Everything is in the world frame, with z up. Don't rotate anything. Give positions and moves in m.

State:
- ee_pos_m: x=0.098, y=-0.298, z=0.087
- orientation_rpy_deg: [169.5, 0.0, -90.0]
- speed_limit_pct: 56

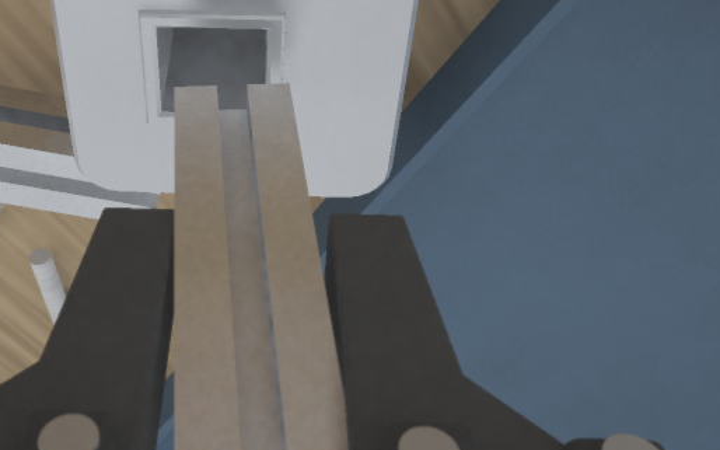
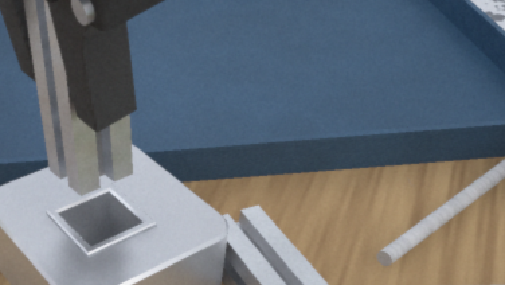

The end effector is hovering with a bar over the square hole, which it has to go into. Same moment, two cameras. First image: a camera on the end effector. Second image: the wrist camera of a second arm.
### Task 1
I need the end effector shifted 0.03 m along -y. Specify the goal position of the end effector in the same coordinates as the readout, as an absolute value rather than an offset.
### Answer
x=0.098, y=-0.328, z=0.087
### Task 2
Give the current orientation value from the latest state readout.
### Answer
[169.5, 0.0, -90.0]
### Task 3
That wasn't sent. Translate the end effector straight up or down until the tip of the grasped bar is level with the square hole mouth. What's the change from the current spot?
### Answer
x=0.000, y=0.000, z=-0.012
